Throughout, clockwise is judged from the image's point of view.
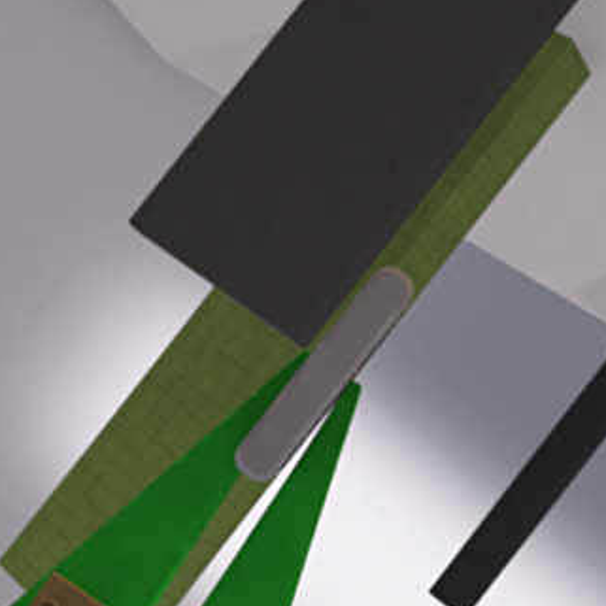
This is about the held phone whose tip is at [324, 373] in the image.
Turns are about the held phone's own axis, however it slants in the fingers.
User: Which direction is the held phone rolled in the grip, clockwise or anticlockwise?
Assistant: clockwise

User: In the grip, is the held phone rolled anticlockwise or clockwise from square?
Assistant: clockwise
